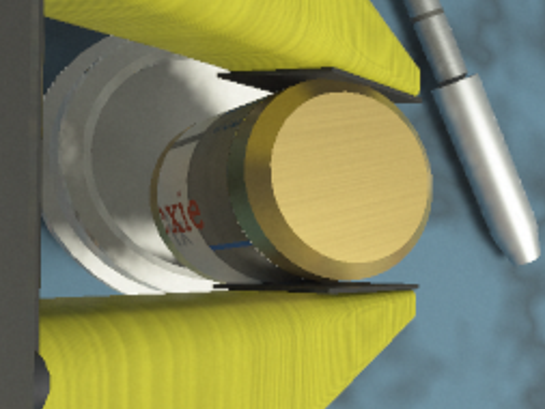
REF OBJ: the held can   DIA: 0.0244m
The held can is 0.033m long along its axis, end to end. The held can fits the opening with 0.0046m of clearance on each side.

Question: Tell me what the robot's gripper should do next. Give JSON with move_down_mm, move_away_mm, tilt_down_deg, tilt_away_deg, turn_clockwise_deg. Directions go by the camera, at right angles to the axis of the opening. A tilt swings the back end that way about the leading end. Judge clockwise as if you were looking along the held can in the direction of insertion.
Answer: {"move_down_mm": -6.2, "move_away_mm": 2.6, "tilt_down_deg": 1, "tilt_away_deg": -6, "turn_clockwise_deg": 0}
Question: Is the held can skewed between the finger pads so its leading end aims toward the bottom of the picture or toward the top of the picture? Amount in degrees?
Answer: 4 degrees down
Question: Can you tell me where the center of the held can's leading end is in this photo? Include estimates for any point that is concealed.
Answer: x=236, y=202
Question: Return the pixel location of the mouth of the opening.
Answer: x=220, y=163
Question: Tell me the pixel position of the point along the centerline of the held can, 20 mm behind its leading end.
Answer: x=303, y=188
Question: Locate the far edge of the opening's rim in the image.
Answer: x=323, y=141
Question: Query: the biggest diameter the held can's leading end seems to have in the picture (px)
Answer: 147
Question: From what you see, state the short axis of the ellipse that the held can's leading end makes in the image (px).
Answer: 136
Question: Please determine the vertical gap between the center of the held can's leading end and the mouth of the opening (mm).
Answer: 9.5
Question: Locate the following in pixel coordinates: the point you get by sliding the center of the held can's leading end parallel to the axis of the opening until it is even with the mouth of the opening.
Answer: x=215, y=206
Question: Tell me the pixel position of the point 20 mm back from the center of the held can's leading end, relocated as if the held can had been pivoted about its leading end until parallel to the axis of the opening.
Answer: x=288, y=194
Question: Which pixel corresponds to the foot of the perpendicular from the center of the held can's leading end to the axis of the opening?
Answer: x=241, y=157
